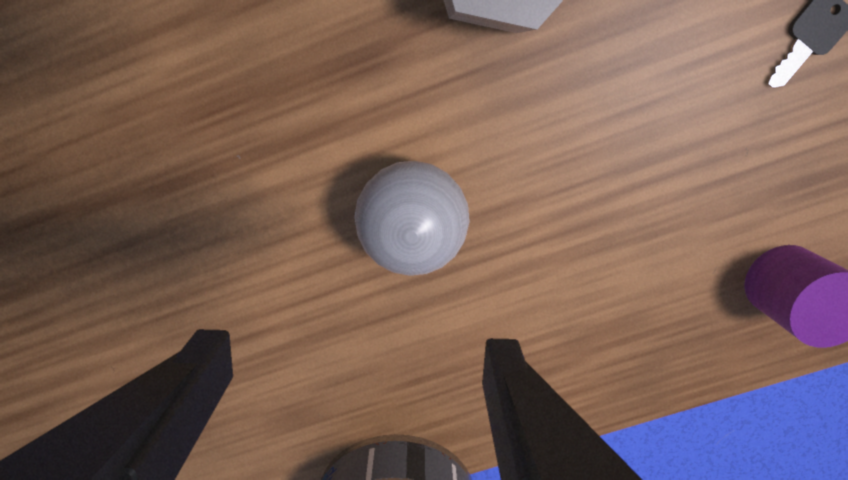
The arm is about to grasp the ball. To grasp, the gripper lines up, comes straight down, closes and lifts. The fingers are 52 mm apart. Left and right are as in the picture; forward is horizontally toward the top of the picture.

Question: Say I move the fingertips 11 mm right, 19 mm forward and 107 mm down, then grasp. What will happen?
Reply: It slips out as the fingers close.
